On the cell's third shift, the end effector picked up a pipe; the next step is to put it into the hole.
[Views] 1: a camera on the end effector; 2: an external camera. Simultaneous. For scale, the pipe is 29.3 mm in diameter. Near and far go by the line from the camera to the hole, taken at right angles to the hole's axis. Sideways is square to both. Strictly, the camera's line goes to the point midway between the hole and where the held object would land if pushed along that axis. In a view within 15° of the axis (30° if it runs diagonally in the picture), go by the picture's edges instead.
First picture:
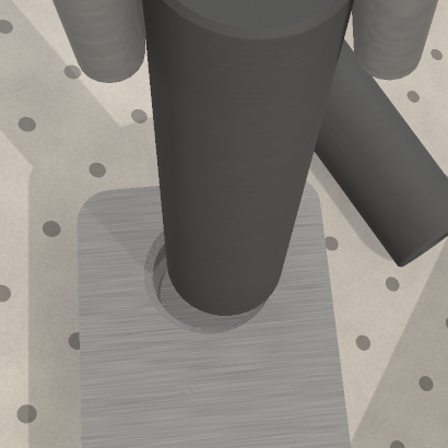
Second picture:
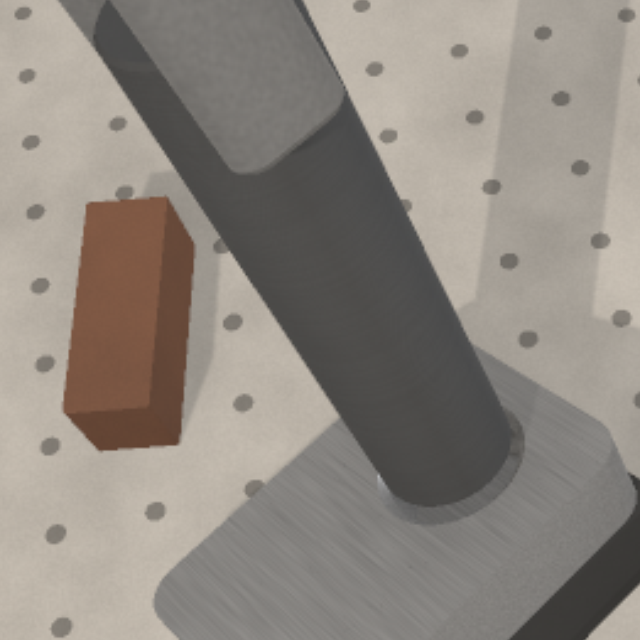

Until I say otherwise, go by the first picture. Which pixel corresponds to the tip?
(224, 261)
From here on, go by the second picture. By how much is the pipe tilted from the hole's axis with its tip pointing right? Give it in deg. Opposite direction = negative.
-1
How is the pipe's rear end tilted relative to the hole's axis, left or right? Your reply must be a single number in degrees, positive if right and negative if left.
1
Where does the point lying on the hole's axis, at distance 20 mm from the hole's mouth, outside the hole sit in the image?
(413, 400)
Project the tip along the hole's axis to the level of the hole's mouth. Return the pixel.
(459, 471)
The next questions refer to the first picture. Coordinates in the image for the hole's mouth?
(209, 271)
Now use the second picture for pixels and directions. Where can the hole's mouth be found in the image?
(450, 460)
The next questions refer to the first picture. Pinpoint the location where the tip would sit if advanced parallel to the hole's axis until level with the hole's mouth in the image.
(226, 272)
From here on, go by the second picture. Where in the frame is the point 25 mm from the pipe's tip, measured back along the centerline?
(402, 374)
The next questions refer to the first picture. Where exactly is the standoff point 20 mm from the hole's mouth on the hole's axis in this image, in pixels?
(203, 240)
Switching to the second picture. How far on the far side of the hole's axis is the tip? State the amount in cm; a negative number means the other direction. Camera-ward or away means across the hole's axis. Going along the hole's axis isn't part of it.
-0.45
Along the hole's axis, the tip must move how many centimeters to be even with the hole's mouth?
0.82 cm
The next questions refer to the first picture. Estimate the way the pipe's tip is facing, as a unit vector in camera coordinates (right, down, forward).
[-0.10, 0.32, 0.94]
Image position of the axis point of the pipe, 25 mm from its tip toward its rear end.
(228, 219)
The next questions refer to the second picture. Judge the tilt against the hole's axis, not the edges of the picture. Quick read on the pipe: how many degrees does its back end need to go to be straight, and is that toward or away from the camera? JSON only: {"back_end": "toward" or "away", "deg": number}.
{"back_end": "away", "deg": 5}
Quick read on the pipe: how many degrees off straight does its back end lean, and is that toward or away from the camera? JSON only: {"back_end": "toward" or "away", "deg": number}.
{"back_end": "toward", "deg": 5}
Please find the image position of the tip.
(445, 448)
